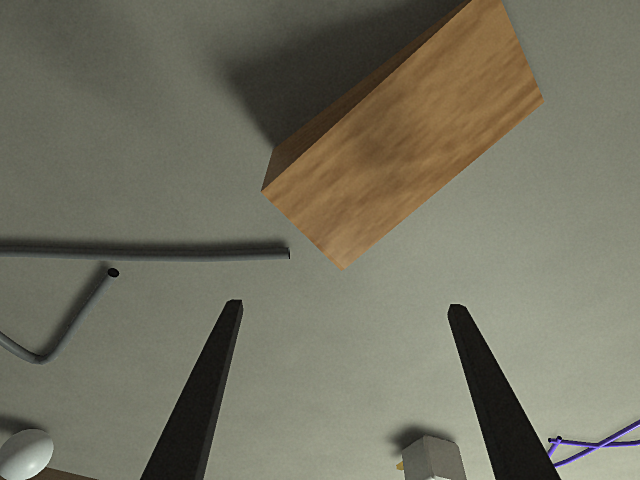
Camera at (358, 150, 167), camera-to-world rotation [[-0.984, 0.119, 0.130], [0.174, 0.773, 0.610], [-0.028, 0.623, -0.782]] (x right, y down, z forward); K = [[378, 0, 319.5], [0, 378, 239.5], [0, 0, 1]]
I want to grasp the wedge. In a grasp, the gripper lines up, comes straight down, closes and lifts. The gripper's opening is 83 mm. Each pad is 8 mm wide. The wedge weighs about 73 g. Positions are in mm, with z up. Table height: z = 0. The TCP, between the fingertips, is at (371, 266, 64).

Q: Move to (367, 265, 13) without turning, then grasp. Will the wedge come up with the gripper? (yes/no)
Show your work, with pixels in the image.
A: Open fingertips: (268, 226) and (432, 229)
Their height above the table: 13 mm
Way in: clear.
The fingers overlap it by 25 mm from their tips.
They meet a corner or a slope.
That's too steep for friction to hold.
Answer: no
